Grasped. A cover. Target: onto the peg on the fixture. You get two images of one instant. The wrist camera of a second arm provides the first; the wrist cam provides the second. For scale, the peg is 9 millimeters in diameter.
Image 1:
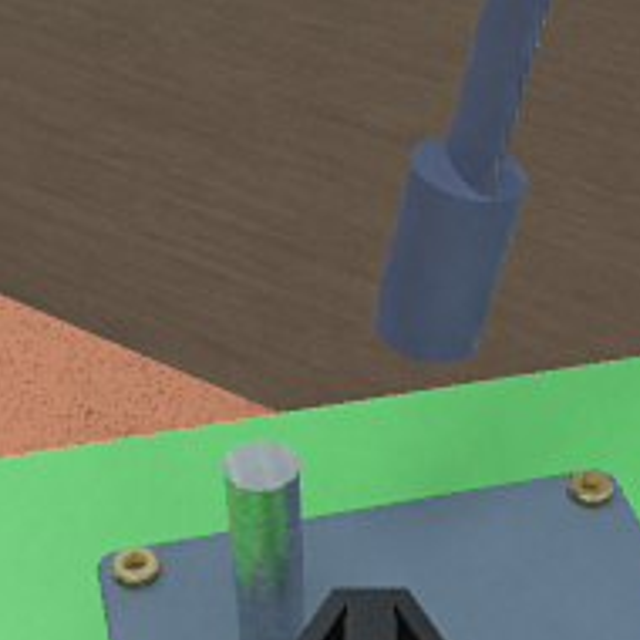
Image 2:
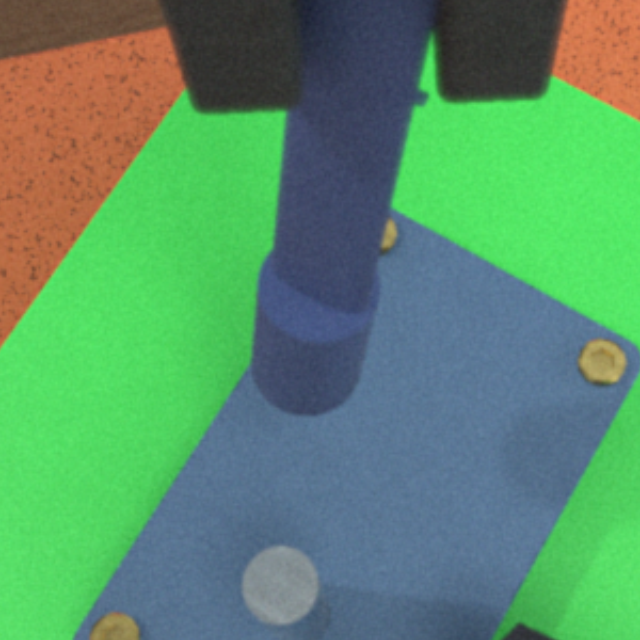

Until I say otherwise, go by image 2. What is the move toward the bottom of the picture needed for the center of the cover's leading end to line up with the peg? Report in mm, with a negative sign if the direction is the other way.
24.5

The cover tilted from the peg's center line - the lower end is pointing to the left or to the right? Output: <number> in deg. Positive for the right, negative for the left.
-7

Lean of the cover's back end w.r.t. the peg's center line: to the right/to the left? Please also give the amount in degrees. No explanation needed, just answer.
Right, 7°

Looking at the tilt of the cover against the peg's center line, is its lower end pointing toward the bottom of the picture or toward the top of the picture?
Down
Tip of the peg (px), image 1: x=261, y=464
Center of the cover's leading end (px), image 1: x=424, y=330
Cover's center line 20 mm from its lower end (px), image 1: x=465, y=181
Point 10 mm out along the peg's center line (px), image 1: x=256, y=397
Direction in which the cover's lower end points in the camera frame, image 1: [-0.20, 0.66, 0.73]
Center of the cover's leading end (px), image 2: x=306, y=365
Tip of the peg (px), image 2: x=280, y=585
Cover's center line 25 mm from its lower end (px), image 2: x=321, y=270
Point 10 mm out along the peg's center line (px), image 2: x=273, y=574
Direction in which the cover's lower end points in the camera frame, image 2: [-0.10, 0.49, 0.87]
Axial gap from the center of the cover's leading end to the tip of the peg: 8.1 mm
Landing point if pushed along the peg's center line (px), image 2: x=309, y=381
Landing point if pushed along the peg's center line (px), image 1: x=422, y=383

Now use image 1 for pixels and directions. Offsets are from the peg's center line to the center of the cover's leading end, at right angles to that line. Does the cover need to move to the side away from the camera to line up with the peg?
No

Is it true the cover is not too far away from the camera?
No
